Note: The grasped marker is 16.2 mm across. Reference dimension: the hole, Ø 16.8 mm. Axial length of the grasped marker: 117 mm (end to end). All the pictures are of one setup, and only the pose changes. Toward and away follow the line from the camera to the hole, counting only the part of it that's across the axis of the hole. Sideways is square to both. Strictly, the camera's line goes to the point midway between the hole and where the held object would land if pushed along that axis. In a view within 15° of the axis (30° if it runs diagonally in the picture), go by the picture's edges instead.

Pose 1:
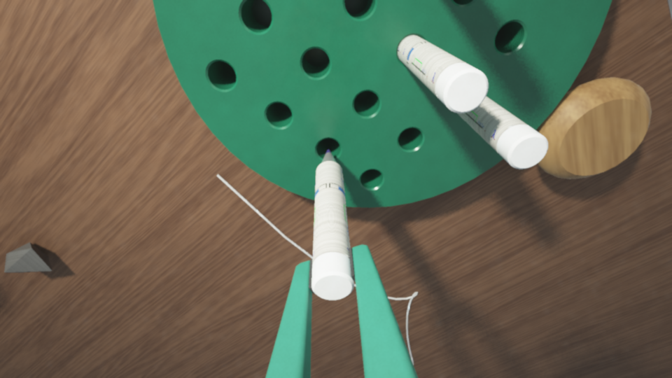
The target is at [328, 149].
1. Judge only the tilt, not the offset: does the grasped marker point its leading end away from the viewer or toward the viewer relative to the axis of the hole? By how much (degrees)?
0°

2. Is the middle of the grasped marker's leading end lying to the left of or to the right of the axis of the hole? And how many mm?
0.0 mm
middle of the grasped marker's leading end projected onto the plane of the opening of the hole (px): [328, 149]

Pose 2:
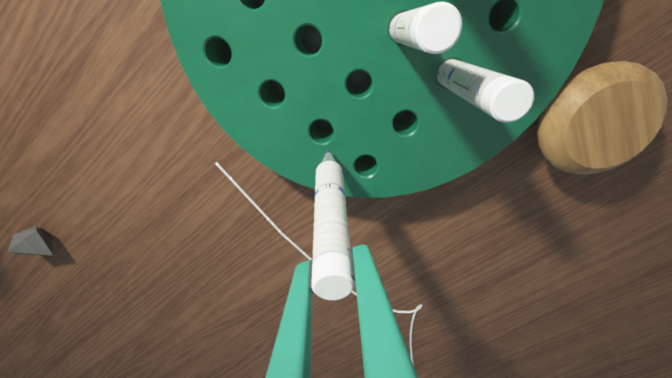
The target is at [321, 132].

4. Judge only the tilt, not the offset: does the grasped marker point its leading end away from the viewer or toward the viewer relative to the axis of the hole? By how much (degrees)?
toward, 5°

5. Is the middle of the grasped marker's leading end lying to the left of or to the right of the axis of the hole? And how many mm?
right, 7.8 mm
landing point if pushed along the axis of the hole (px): [328, 148]

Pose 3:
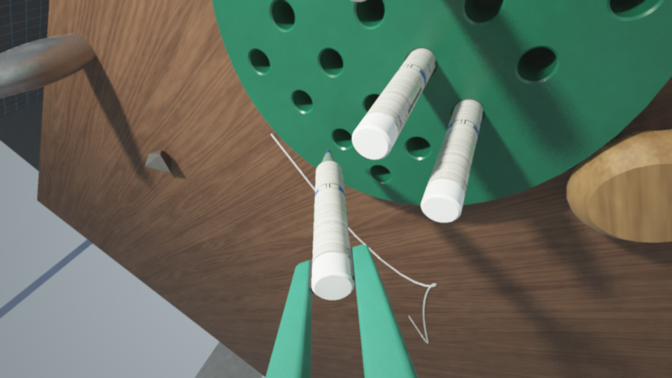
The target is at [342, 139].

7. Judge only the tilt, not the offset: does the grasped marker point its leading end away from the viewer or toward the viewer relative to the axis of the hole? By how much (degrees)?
away, 23°
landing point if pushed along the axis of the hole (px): [342, 132]

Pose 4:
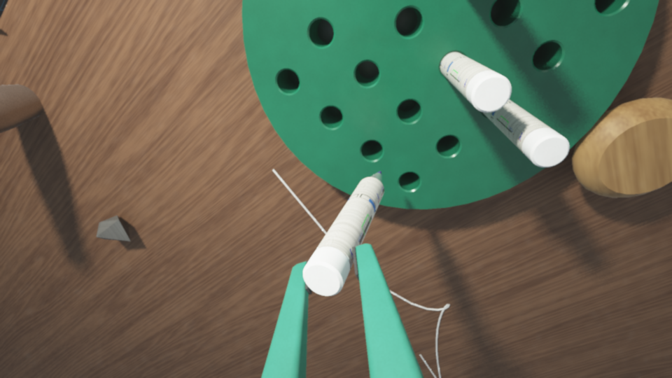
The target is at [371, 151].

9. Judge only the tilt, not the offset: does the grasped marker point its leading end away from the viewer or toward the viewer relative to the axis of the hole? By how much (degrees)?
away, 5°

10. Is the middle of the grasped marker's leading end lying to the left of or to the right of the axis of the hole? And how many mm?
right, 6.8 mm
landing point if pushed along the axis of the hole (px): [380, 155]

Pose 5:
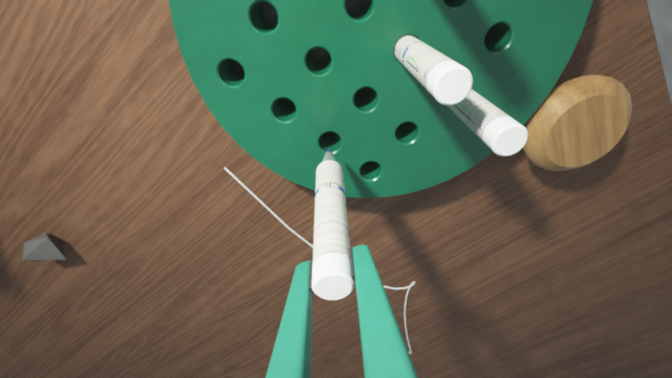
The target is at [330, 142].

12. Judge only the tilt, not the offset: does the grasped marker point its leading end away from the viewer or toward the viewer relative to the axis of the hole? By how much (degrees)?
0°

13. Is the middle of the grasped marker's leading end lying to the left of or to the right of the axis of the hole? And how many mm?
left, 1.1 mm
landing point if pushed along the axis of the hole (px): [328, 139]

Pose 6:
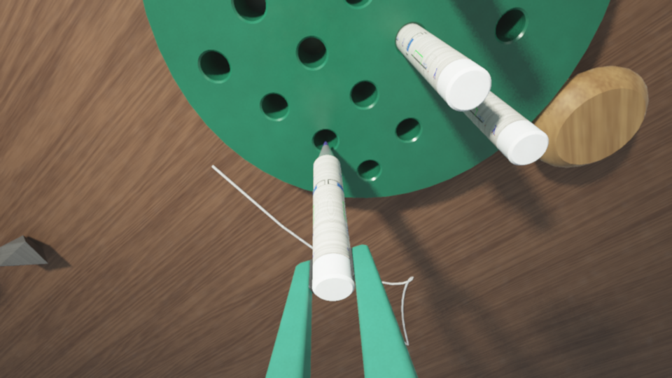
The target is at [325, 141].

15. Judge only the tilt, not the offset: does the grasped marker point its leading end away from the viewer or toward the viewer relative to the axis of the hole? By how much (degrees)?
0°

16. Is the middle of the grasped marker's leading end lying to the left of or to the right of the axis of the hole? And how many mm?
0.0 mm
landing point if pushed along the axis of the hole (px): [325, 141]

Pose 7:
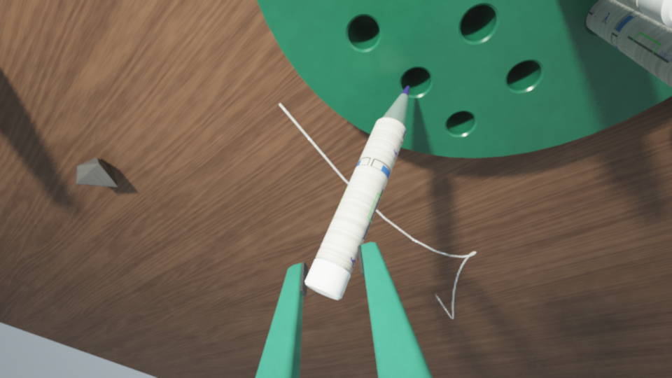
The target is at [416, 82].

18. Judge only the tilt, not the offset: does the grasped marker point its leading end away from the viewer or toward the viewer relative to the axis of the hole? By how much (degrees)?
toward, 15°

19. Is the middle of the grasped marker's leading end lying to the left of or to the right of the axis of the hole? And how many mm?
left, 4.5 mm
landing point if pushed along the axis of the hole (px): [407, 79]

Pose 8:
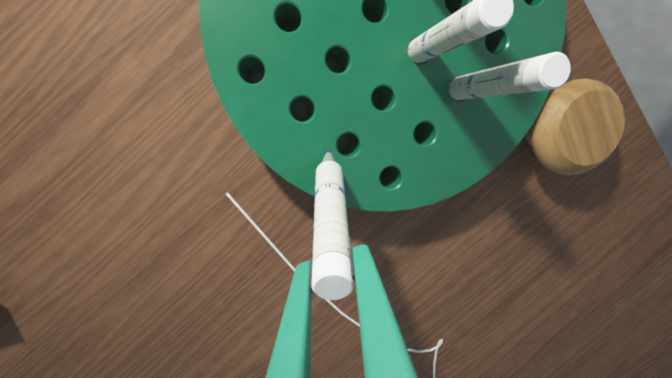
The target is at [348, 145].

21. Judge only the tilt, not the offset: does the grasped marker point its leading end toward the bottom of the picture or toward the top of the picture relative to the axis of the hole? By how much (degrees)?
up, 21°

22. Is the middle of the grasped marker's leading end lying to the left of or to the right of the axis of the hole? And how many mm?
left, 14.9 mm
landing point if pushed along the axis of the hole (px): [327, 149]
